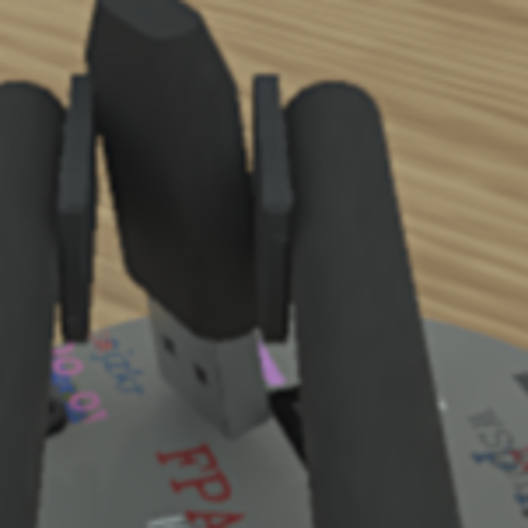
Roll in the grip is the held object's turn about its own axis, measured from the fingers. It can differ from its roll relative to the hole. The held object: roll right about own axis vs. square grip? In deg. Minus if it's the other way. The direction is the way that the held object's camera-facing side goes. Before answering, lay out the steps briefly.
Across its leading end, its midline runs from (193, 409) to (235, 388)
Square in the fingers, that would run from (189, 401) to (239, 396)
So it's rolled about 32° right
=> +32
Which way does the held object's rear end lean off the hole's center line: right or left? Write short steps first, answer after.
Leading end at (214, 399)
30 mm back along its center line: (166, 116)
If it were straight, that would be at (221, 106)
The difference has a component of 53.9 px left
At about 12.07 px/mm, that's 53.9 / 12.07 = 4.5 mm
Its rear end leans asin(4.5 / 30) = 9° that way, so its leading end points right
=> left
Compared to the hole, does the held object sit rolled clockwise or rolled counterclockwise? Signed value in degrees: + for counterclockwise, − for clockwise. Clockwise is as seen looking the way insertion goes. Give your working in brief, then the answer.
Across its leading end, its midline runs from (193, 409) to (235, 388)
Matched to the hole, that would run from (191, 406) to (238, 391)
So it's rolled about 13° counterclockwise
=> +13
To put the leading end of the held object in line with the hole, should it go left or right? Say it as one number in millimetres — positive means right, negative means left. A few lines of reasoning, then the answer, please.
Leading end at (214, 399), hole at (309, 428)
Gap along the axis ≈ 2.1 mm
Pushed straight in, it lands at (214, 417)
Its miss has a component of 95.7 px left
Scale that way ≈ 11.14 px/mm
Offset = 95.7 / 11.14 = 8.6 mm
=> +8.6
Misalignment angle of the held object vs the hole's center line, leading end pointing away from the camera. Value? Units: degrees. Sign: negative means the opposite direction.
+3
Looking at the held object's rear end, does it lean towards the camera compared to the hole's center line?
yes
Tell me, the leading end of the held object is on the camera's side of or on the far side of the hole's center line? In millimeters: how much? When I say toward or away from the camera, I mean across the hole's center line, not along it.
far side, 0.8 mm
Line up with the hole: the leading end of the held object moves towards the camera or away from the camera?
towards
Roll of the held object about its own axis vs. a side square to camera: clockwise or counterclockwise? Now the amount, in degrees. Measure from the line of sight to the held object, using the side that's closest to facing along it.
counterclockwise, 26 degrees
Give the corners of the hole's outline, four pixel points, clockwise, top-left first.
(258, 392), (310, 382), (363, 465), (309, 476)
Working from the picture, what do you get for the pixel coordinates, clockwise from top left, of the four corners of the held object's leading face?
(159, 377), (200, 356), (272, 421), (230, 444)
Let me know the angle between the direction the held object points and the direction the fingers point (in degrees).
86 degrees
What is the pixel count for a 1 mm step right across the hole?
11.2
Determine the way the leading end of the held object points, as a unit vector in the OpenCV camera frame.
[0.14, 0.86, 0.48]
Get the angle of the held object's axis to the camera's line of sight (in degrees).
51 degrees
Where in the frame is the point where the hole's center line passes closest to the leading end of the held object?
(310, 409)
